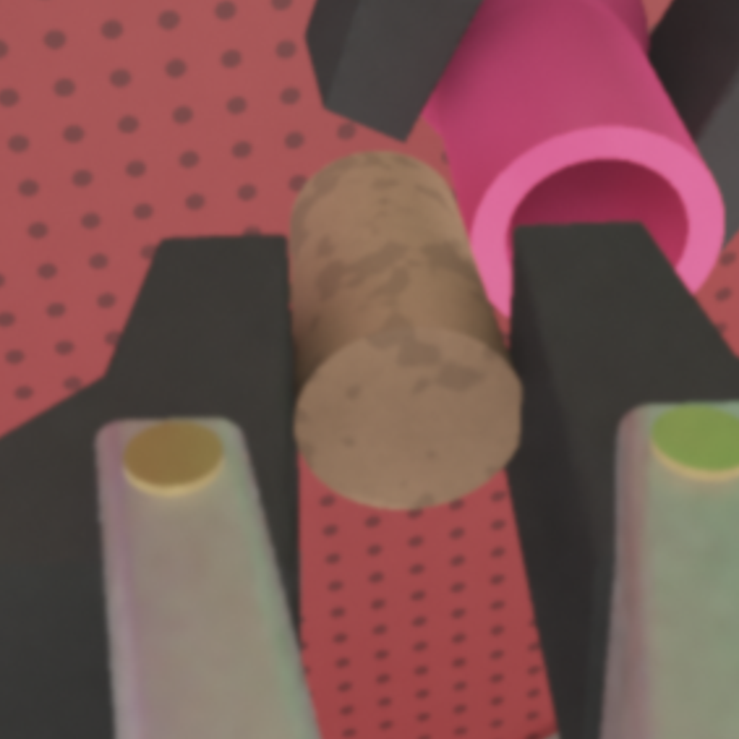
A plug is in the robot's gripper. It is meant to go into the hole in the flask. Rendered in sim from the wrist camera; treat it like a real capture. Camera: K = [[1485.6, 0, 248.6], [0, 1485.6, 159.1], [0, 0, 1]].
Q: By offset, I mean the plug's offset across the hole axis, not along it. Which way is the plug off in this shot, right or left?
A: It's off to the left.
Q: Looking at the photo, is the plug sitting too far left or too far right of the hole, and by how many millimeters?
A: Too far left, 15.4 mm
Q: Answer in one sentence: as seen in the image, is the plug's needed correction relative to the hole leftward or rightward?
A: Its needed correction is rightward.
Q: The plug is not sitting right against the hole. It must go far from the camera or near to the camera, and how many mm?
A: Far from the camera, by 6.7 mm.
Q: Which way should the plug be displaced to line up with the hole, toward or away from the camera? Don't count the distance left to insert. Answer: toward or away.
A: away
